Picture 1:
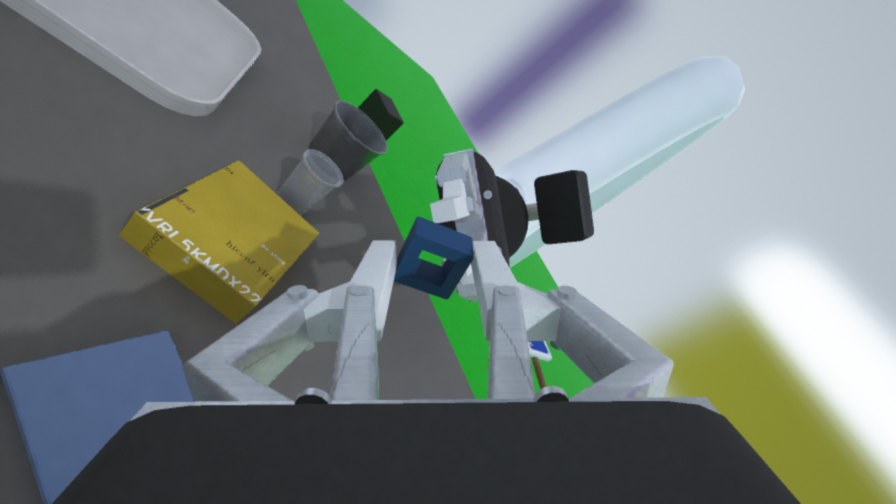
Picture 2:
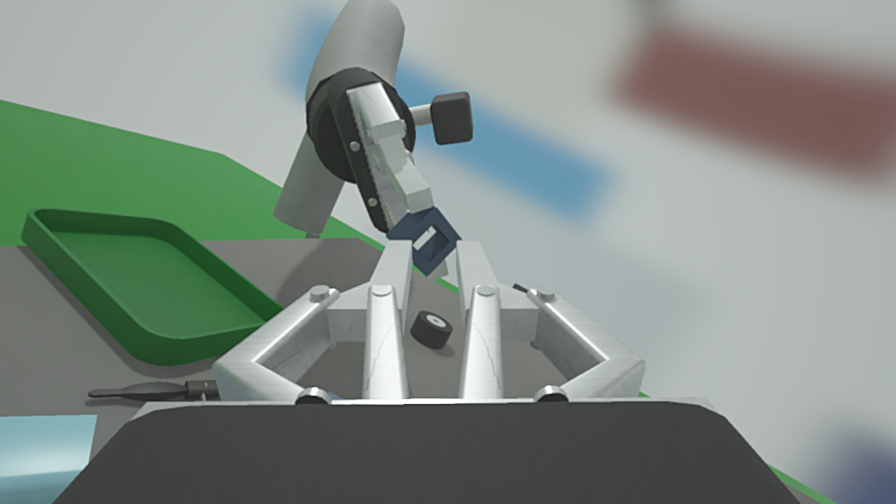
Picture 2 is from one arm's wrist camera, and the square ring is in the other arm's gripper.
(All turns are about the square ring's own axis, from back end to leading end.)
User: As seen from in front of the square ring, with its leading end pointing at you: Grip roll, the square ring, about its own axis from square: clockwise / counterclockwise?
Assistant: counterclockwise
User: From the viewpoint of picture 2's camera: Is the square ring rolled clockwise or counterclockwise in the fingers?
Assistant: counterclockwise
